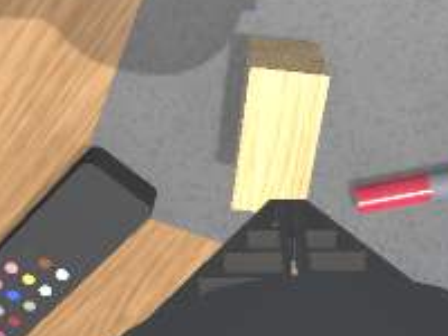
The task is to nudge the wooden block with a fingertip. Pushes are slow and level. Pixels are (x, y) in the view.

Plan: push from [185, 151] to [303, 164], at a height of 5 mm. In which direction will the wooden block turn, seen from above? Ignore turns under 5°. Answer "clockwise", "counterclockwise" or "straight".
counterclockwise
